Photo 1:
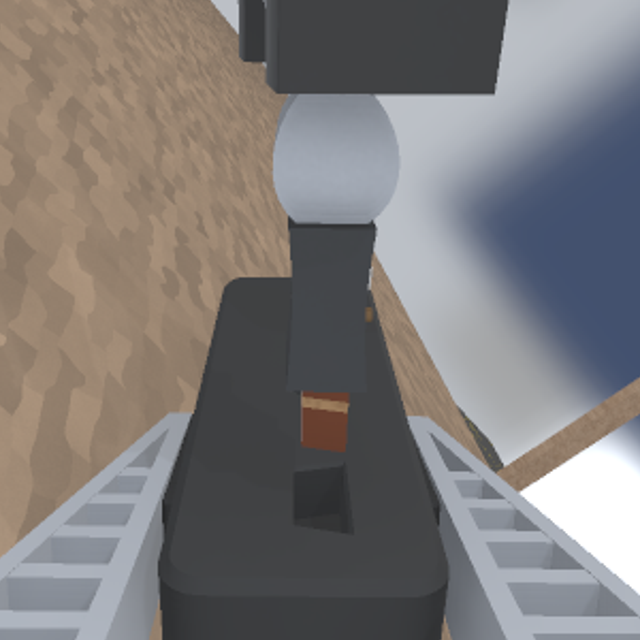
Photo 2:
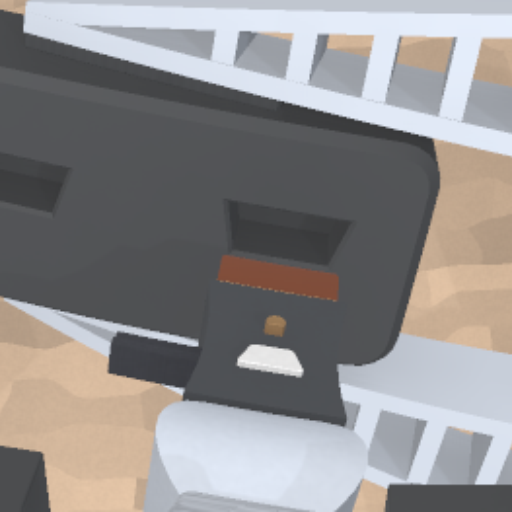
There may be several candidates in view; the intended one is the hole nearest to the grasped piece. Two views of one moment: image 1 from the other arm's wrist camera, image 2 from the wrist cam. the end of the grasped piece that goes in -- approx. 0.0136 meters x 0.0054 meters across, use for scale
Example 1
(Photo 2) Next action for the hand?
It's lined up and straight, so guide it straight in.

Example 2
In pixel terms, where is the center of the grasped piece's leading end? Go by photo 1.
(321, 425)

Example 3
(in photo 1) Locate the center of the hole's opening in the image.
(319, 494)

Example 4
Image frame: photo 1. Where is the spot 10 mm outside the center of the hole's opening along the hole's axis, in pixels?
(322, 429)

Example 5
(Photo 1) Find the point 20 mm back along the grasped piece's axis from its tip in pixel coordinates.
(326, 278)

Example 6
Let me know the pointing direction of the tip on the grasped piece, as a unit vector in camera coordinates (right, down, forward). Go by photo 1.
[-0.02, 0.92, 0.40]

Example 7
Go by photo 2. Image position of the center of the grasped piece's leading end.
(276, 282)

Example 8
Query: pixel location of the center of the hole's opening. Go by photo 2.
(284, 237)

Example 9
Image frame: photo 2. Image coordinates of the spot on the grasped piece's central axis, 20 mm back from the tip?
(263, 389)

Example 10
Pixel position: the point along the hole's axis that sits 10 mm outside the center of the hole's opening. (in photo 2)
(279, 280)

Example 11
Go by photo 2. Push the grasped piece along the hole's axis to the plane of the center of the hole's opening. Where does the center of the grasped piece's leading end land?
(282, 237)

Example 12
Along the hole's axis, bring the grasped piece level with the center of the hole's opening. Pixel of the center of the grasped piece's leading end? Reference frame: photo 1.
(318, 493)

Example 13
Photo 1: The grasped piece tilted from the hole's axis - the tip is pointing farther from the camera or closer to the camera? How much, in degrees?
0 degrees
